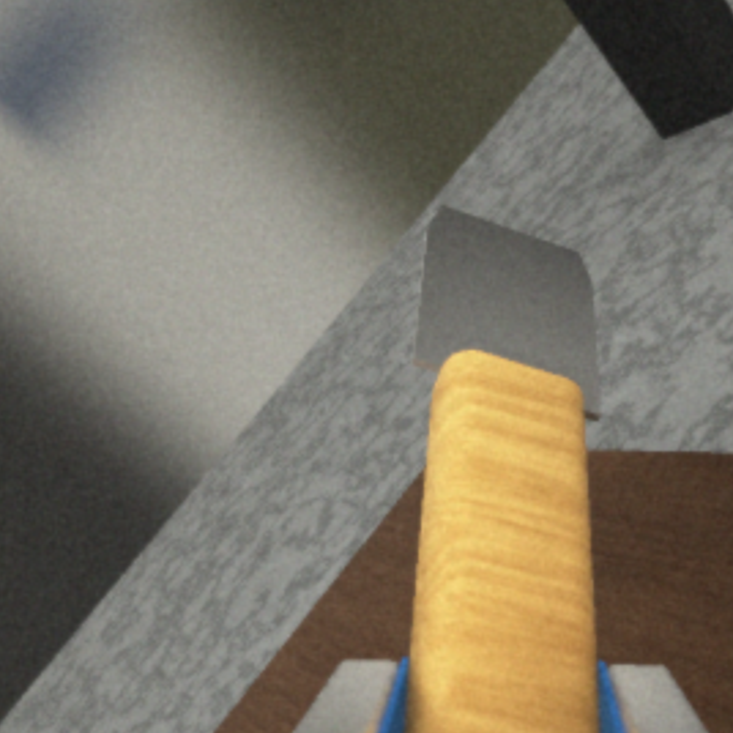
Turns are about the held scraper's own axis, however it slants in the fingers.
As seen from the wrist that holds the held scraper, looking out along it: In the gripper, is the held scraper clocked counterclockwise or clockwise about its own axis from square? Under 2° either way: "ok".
Clockwise

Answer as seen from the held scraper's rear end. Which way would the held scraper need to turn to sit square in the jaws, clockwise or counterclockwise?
Counterclockwise
